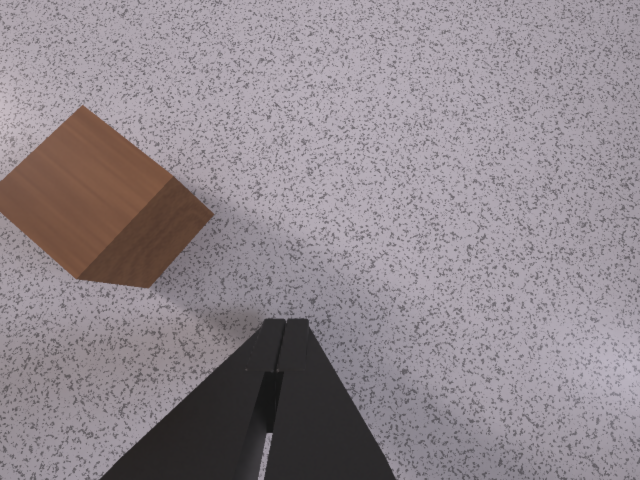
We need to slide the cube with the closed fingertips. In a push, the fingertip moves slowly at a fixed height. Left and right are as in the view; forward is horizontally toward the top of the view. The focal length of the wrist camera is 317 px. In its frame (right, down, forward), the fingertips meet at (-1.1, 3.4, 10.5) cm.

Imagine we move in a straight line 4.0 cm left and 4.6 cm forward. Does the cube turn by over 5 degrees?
Yes.
